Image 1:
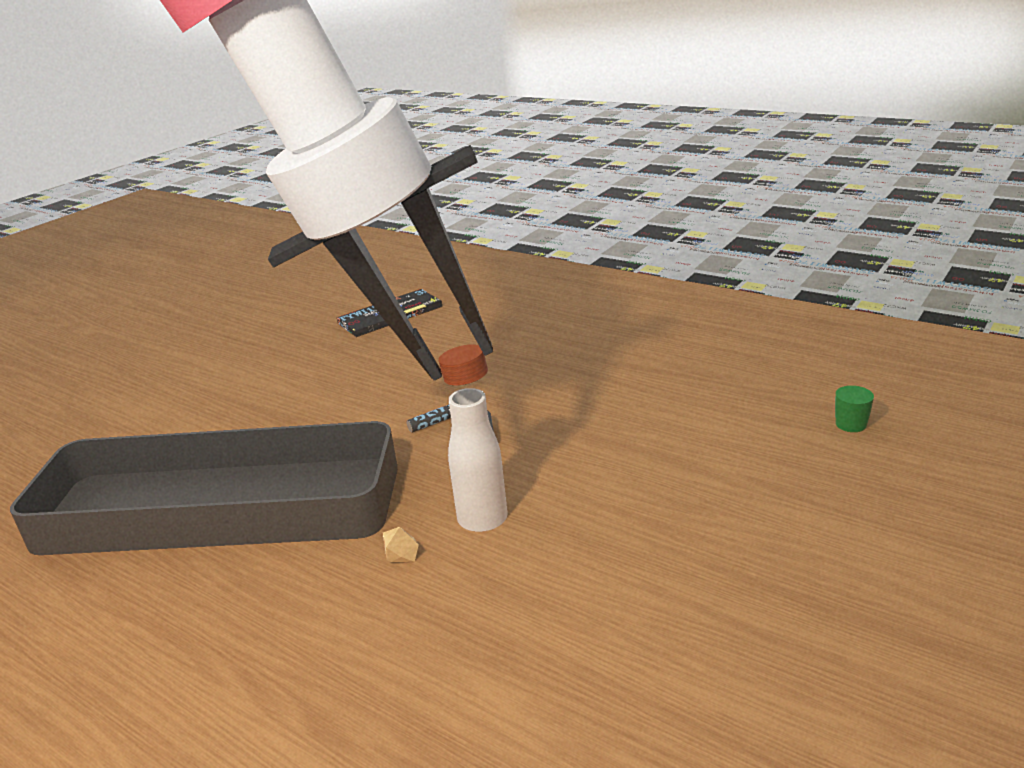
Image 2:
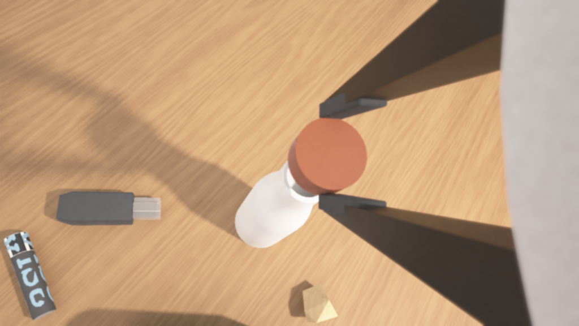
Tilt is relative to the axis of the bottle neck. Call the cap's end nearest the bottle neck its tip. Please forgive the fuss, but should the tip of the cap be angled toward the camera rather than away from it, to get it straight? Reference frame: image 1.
No

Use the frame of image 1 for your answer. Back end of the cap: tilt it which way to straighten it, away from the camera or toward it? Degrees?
Toward the camera, 5°

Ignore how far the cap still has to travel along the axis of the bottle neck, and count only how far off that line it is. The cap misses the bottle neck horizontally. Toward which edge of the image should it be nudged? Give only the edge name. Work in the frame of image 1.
left

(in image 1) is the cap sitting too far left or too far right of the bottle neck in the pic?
too far right

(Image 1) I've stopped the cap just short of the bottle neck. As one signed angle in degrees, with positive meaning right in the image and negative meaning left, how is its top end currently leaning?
-7°
